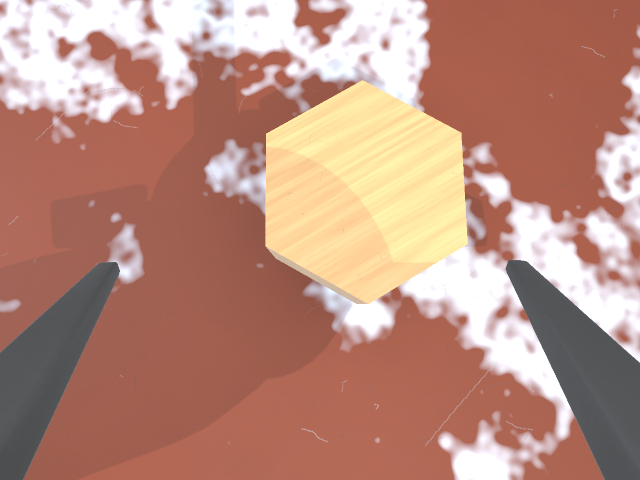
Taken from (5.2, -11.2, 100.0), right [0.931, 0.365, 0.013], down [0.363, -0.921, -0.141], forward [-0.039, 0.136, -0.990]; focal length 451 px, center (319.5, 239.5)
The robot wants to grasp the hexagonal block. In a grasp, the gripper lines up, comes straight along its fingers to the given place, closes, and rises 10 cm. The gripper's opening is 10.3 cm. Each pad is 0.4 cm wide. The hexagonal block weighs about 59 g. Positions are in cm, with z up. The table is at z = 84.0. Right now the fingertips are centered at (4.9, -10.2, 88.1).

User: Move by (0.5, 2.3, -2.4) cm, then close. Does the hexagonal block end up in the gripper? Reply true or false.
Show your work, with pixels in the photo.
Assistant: Open fingertips: (193, 212) and (511, 211)
Their height above the table: 1.7 cm
Way in: clear.
The fingers overlap it by 2.7 cm from their tips.
Width at the pads: 5.6 cm
Once gripped, the pads press on it head-on.
Weight: about 59 g
Center of mass: (359, 201)
The pads can hold that.
Answer: true
